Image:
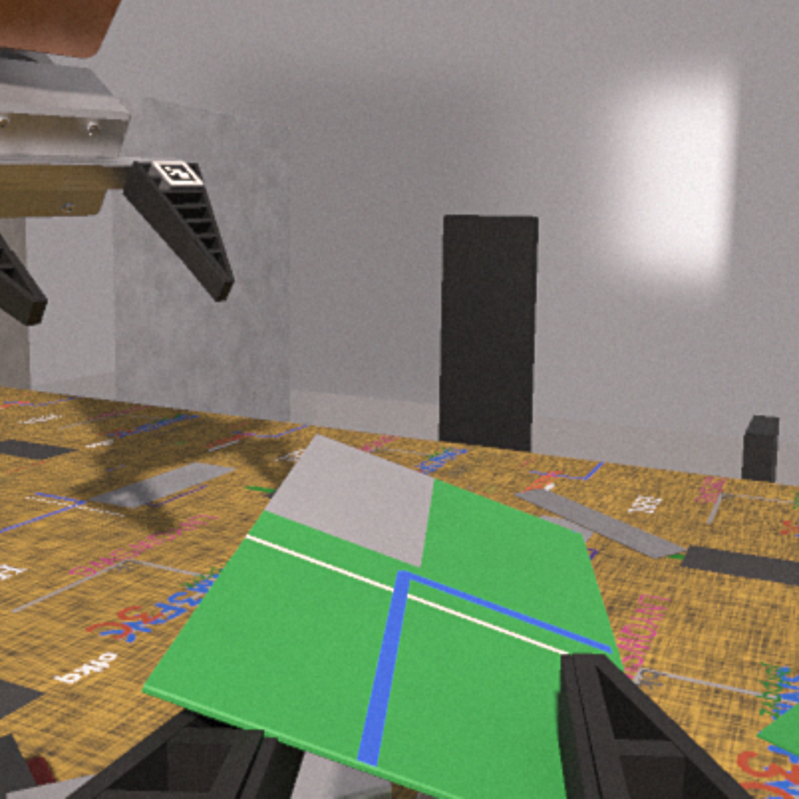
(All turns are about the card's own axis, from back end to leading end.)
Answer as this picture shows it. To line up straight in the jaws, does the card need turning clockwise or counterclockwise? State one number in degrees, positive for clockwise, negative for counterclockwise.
-20
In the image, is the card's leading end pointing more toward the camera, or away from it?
away
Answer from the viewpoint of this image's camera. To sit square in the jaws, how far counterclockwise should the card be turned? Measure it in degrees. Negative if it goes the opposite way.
+20
